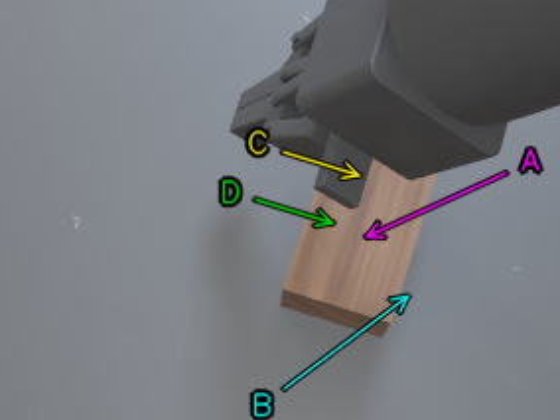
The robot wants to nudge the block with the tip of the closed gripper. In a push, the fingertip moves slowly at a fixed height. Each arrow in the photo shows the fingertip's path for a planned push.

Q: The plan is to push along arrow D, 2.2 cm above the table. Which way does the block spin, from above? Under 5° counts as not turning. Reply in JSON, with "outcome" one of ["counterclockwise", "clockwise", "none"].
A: {"outcome": "none"}
